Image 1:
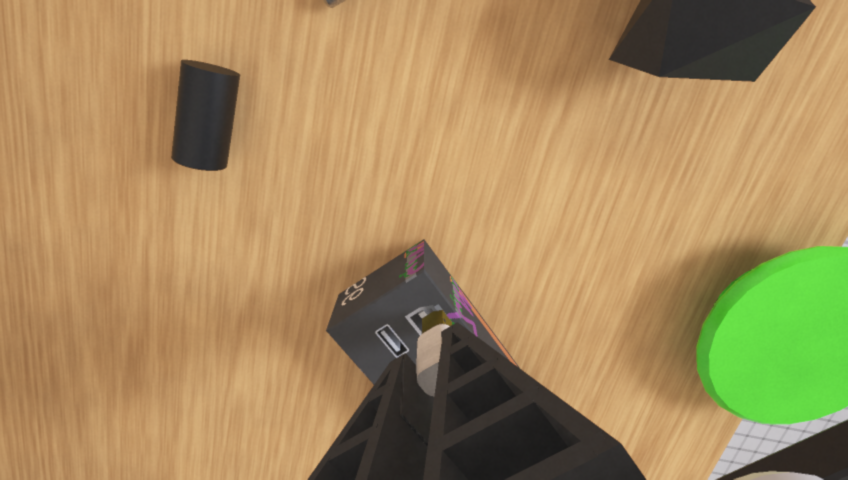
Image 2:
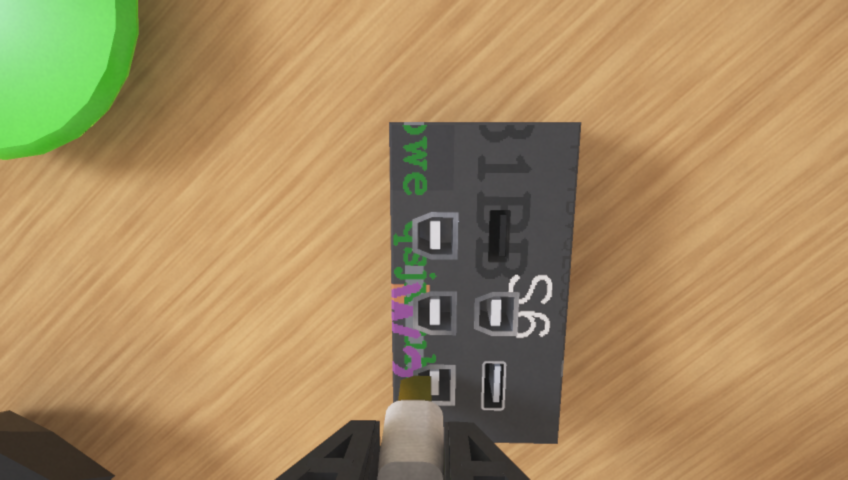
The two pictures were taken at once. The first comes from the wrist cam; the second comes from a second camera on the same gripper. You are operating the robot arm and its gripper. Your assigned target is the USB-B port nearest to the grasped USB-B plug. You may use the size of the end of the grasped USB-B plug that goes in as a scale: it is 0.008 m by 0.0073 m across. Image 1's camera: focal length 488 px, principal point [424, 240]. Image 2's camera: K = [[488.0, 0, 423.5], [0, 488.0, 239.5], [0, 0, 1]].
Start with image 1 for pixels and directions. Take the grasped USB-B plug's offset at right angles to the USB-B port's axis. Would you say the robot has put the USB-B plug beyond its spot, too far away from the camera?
No
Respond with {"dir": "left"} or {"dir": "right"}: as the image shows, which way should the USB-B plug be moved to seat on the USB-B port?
{"dir": "left"}
